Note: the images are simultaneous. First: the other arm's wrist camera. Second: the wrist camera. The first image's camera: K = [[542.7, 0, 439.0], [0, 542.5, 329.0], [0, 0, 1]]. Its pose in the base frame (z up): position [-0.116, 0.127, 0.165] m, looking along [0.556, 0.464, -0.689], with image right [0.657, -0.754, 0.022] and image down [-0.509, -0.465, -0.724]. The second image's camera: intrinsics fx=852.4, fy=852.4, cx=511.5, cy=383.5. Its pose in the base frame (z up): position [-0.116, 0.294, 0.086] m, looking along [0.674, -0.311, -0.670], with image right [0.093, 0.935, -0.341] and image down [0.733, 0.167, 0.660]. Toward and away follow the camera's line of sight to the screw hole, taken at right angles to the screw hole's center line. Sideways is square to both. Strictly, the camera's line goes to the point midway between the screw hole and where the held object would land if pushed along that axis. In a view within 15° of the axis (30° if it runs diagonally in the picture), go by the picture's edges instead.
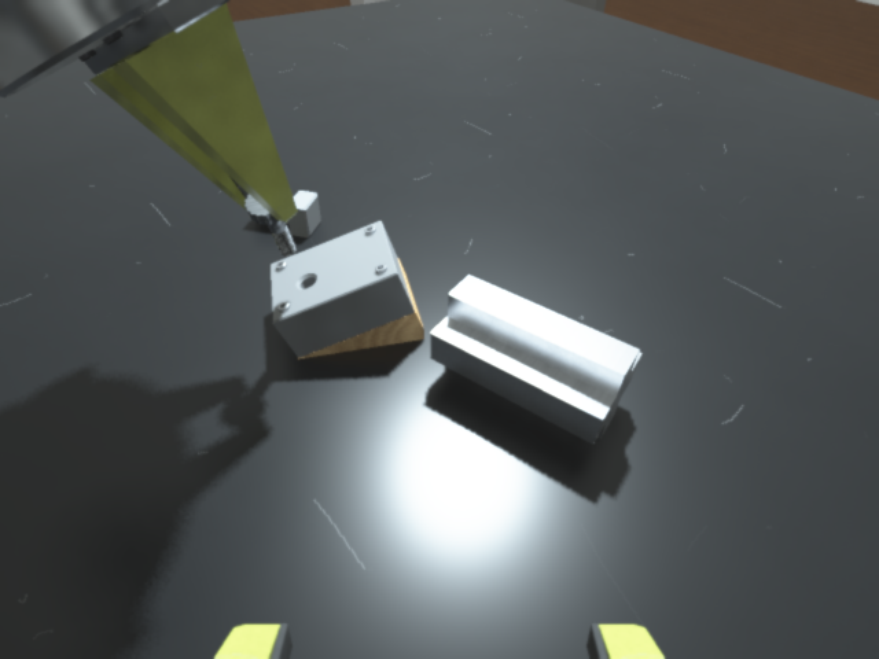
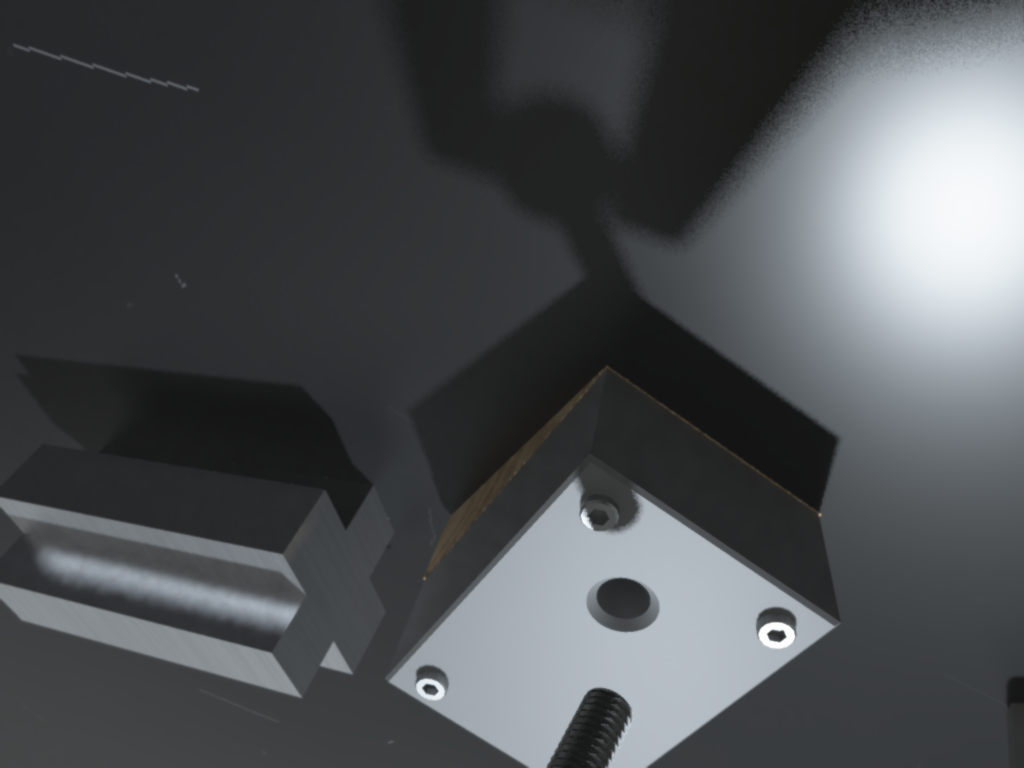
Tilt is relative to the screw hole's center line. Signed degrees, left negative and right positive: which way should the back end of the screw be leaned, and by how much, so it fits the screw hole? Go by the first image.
-6°

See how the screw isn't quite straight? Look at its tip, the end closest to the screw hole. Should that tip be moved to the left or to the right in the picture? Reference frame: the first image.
Right

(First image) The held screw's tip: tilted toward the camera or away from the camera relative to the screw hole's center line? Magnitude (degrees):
Away, 15°

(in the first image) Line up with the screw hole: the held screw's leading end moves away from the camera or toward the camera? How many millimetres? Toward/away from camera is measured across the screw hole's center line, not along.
0 mm

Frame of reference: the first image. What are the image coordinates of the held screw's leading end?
(288, 251)

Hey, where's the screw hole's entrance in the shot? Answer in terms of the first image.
(306, 281)

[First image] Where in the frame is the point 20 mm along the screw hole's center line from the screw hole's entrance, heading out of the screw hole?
(283, 243)

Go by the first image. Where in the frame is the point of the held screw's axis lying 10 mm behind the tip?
(280, 233)

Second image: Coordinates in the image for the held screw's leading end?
(609, 706)

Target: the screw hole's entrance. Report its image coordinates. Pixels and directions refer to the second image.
(622, 605)

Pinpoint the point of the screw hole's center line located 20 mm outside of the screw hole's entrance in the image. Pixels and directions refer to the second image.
(608, 733)

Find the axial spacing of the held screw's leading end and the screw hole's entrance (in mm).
16 mm

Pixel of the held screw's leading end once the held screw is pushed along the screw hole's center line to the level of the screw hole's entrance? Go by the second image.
(620, 605)

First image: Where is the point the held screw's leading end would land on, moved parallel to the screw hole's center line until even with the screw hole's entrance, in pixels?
(307, 281)

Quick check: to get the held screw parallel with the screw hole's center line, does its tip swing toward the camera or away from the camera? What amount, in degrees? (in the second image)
Away, 1°
